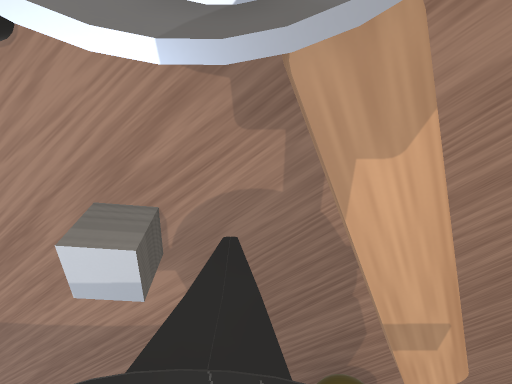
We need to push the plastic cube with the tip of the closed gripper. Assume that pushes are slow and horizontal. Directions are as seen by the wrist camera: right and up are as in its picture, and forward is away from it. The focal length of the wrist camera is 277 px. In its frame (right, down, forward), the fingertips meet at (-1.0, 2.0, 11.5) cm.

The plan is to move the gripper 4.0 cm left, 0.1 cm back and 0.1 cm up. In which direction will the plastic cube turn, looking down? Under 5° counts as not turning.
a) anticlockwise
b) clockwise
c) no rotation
a

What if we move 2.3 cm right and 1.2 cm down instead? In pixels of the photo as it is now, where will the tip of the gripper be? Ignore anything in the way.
(286, 268)
